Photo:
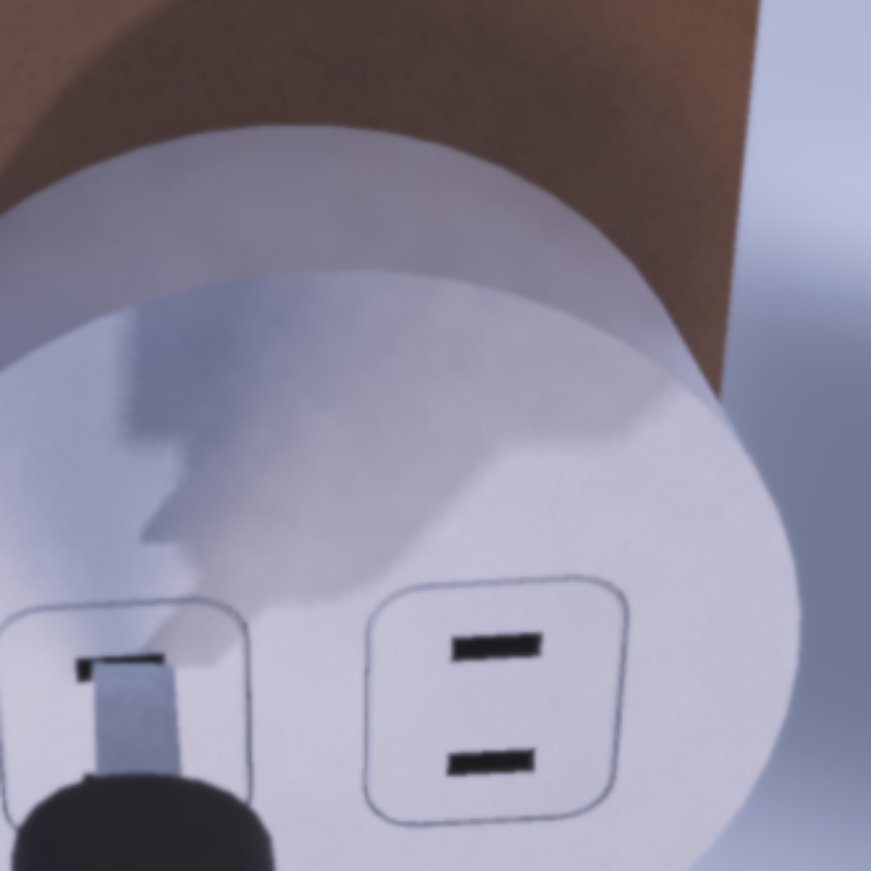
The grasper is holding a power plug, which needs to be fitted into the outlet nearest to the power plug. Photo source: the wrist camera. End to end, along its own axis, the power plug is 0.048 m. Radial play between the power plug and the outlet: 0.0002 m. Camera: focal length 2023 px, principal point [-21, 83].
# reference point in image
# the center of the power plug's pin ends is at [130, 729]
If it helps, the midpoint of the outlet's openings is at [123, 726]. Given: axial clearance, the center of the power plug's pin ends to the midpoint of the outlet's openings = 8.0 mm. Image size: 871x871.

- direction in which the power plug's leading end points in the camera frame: [0.04, -0.44, 0.90]

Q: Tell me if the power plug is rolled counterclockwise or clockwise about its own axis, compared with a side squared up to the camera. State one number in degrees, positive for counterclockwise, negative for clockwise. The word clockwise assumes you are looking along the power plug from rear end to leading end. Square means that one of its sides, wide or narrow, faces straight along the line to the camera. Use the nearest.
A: -4

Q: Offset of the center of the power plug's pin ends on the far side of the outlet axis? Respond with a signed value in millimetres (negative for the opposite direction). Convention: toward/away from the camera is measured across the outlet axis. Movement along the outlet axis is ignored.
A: -7.2

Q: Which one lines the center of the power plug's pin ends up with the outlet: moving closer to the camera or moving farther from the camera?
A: farther

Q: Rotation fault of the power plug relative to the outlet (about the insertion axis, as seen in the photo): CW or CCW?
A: CW

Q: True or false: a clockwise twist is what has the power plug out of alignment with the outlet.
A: True
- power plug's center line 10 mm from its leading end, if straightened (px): [139, 825]
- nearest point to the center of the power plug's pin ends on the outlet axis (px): [130, 797]
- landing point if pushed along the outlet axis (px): [124, 659]

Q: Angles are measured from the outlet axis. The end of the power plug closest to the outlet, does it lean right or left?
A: It leans right.

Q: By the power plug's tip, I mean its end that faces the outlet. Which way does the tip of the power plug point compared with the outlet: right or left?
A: Right
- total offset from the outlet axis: 7.2 mm
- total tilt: 2 deg
